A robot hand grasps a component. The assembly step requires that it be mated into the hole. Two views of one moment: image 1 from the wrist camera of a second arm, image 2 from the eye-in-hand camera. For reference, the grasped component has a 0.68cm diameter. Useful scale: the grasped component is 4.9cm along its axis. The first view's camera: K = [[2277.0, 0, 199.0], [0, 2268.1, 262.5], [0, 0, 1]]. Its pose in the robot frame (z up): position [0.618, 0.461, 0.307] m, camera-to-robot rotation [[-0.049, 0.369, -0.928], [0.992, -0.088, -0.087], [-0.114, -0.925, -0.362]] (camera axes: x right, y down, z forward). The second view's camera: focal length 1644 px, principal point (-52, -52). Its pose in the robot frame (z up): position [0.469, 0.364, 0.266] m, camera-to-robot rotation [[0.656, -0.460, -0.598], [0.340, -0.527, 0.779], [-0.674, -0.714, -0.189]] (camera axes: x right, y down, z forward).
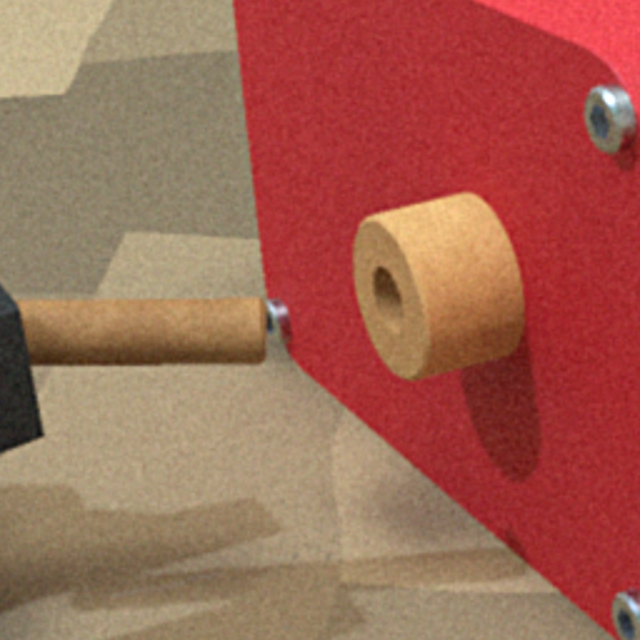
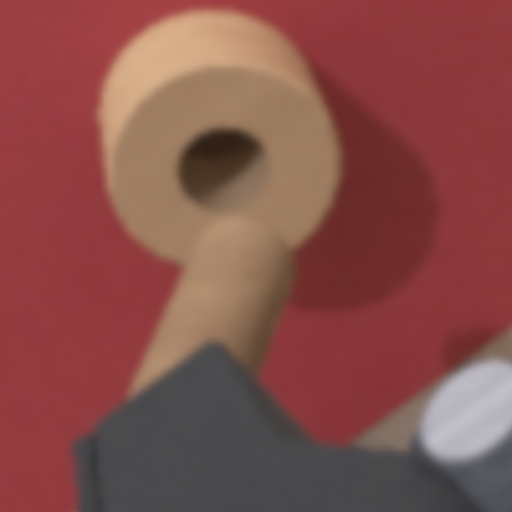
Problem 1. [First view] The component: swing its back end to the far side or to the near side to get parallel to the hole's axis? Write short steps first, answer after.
If it were straight, the component would be seen about 72° from end-on
It's seen about 91° from end-on
Its back end leans 91 - 72 = 19° to the far side, so its tip points to the near side
=> near side
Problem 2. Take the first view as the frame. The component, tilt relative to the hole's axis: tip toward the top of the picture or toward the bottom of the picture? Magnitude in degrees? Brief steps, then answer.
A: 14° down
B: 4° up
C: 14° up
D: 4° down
Tip at (266, 331)
20 mm back along its center line: (70, 333)
If it were straight, that would be at (80, 379)
The difference has a component of 48.1 px toward the top of the picture
At about 9.92 px/mm, that's 48.1 / 9.92 = 4.8 mm
Its back end leans asin(4.8 / 20) = 14° that way, so its tip points toward the bottom of the picture
=> A
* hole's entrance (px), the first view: (387, 299)
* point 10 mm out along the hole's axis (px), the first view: (299, 322)
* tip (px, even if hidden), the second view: (247, 255)
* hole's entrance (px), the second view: (223, 169)
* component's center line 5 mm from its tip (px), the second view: (229, 301)
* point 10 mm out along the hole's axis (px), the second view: (240, 230)
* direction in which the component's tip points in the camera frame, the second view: [0.39, -0.45, 0.80]
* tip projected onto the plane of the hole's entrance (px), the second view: (224, 169)
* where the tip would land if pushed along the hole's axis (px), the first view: (388, 299)
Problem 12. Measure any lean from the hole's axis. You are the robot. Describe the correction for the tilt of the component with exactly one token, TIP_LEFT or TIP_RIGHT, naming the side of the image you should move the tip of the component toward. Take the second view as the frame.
TIP_LEFT
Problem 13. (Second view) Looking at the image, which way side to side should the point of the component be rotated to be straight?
Left
